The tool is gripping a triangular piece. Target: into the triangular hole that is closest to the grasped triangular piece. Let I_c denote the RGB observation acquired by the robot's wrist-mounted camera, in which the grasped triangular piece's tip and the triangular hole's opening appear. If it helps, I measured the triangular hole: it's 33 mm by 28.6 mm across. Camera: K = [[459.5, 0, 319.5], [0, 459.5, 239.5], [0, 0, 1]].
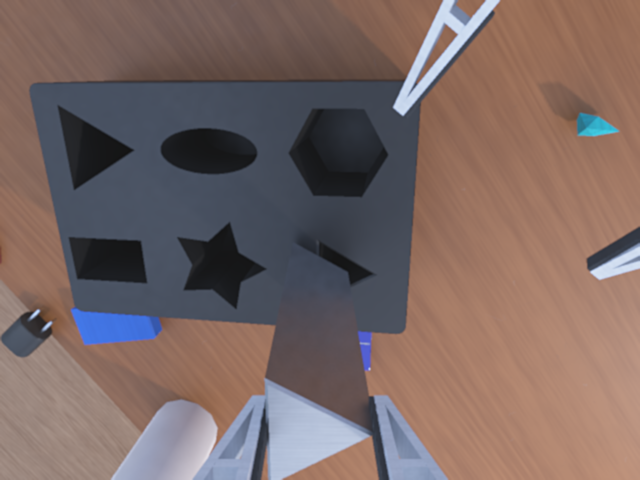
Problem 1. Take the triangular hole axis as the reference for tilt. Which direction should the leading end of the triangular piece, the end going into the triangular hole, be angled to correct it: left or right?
right
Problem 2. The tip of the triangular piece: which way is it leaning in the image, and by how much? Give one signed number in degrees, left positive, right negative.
7°
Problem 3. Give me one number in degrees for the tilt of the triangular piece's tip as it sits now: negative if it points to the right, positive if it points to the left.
+7°
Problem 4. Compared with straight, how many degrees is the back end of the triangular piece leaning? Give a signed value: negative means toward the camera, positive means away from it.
-7°
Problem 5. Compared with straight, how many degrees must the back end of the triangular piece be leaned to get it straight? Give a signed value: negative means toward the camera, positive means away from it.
+7°
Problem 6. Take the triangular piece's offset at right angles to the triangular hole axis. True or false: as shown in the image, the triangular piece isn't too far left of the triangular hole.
False
